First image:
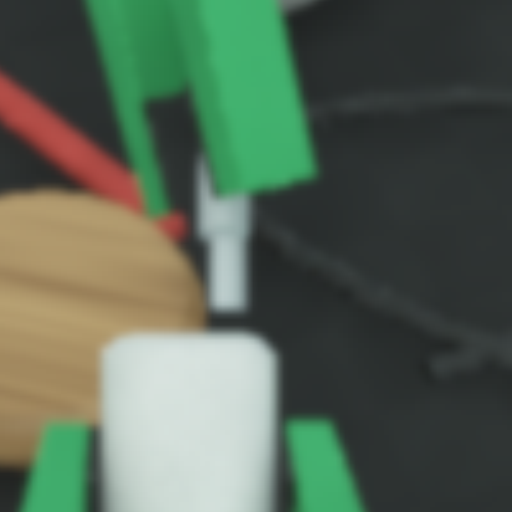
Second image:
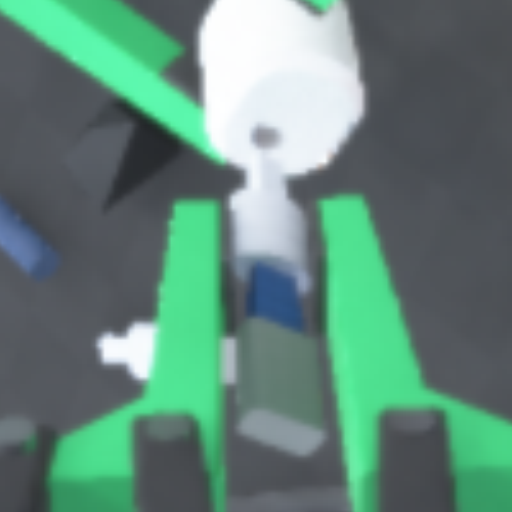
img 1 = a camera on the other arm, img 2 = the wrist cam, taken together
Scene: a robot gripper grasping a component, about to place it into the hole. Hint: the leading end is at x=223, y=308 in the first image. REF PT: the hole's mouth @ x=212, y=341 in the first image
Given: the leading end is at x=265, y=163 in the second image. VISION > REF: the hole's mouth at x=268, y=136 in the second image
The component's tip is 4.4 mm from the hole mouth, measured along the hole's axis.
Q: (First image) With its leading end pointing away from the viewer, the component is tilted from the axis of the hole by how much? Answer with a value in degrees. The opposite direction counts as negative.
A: 2.5
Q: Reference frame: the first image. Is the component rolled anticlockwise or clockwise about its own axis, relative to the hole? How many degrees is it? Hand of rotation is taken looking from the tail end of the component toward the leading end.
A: Unclear from this view: probably between 31.0° clockwise and 6.0° anticlockwise. A closer look or another angle would help.
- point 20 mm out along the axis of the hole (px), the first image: x=211, y=195
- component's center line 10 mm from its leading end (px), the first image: x=223, y=235
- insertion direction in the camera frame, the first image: [0.00, 0.99, -0.15]
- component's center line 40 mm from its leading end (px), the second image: x=278, y=377
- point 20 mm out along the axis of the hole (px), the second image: x=280, y=232
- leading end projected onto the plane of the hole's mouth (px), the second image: x=263, y=143
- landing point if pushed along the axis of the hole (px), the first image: x=223, y=341
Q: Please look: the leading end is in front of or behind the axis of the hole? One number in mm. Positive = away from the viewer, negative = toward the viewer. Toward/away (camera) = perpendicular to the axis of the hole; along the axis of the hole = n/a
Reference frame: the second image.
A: 1
